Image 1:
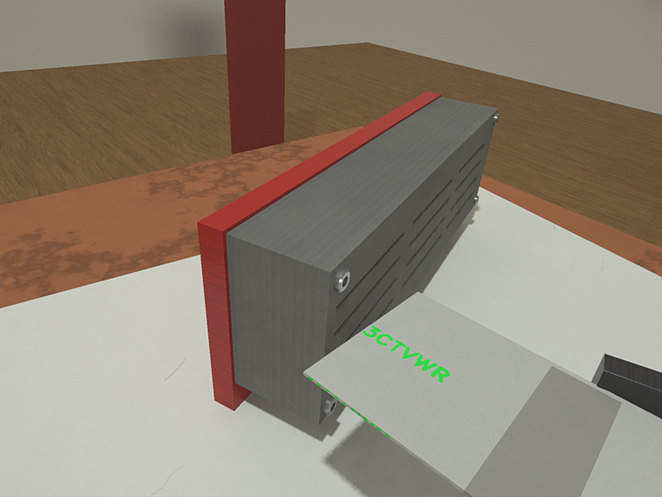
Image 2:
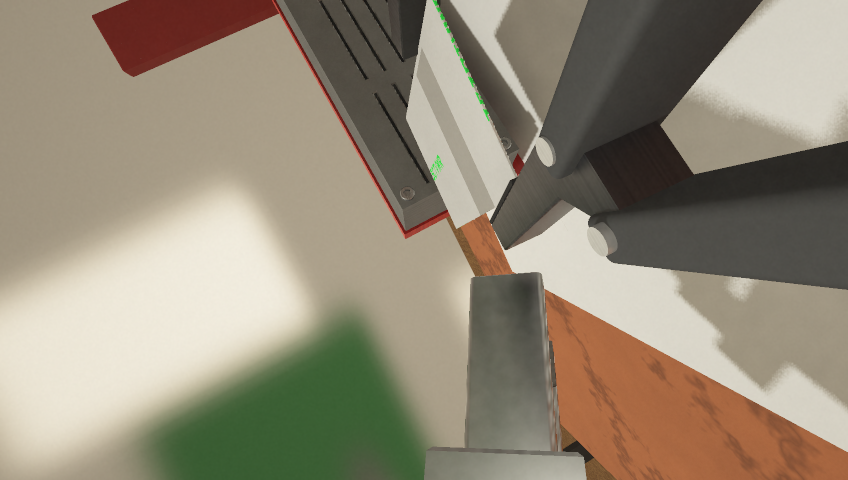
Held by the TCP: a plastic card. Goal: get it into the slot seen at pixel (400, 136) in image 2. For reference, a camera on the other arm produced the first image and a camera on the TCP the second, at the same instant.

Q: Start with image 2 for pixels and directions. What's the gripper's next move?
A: Swing the plastic card's rear end 6° left and 11° away from the camera, pivoting on its tip. Twist it 4° counterclockwise, as seen from its rear end. Move the plastic card 13.6 mm left and 24.5 mm away from the camera. Then push it straight in.
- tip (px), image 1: (367, 327)
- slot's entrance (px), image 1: (375, 266)
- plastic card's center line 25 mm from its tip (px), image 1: (443, 373)
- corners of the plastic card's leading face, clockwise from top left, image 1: (306, 368), (415, 293), (414, 295), (306, 371)
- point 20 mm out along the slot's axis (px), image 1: (431, 286)
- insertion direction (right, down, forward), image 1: [-0.87, -0.30, 0.38]
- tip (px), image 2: (431, 173)
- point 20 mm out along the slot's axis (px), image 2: (398, 113)
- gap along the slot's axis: 10.6 mm
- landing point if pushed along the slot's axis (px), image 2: (431, 182)
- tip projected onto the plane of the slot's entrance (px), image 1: (335, 314)
